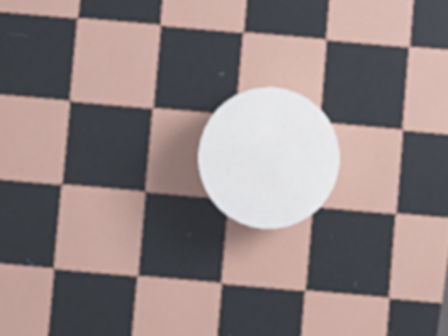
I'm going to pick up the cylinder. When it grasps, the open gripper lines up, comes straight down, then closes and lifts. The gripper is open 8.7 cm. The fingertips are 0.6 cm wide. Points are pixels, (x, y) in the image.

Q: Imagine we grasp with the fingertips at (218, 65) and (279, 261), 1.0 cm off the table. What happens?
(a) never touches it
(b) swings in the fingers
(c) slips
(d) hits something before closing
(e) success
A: e
